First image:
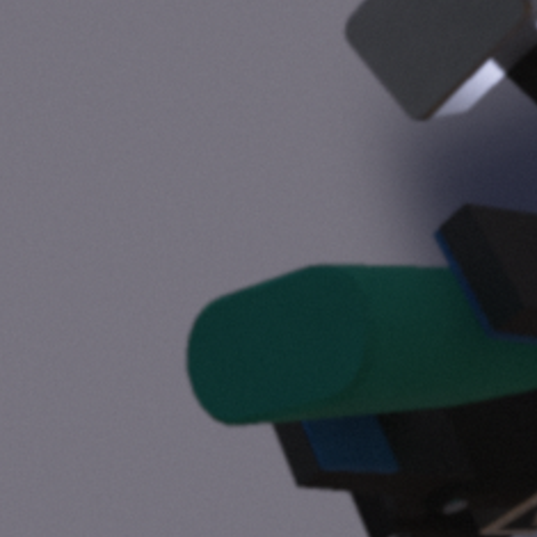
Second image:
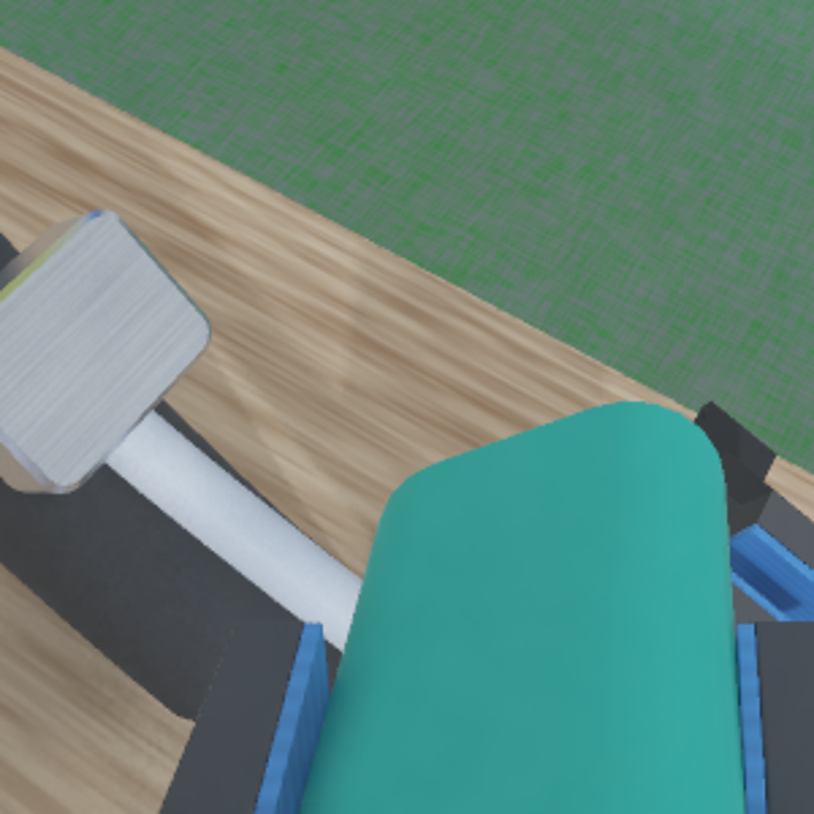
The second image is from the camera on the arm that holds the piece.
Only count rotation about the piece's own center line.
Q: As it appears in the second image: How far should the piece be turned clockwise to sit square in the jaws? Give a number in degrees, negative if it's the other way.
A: 22

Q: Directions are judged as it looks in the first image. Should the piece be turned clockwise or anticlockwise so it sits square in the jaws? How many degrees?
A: anticlockwise, 22°

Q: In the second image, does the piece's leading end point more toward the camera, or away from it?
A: away

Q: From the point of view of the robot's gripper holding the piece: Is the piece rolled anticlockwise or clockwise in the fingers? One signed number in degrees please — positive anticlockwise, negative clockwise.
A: 22

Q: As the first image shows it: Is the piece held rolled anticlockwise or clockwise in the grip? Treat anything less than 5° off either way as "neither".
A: clockwise
